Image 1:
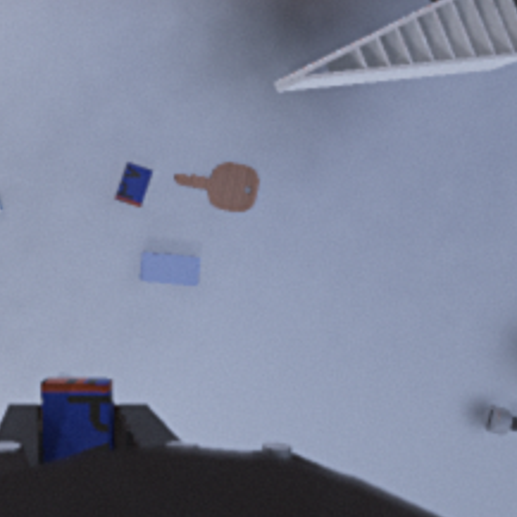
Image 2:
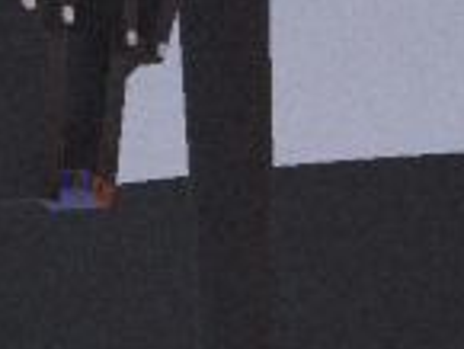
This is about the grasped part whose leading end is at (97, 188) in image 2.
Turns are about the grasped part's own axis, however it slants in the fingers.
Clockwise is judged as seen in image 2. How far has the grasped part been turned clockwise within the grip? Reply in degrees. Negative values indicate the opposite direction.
14.1
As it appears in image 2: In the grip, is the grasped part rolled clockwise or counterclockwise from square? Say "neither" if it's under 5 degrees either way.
clockwise
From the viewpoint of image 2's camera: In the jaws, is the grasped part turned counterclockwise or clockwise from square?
clockwise
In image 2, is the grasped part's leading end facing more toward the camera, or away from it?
toward
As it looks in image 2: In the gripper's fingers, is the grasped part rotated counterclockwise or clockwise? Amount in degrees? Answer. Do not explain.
14.1 degrees clockwise
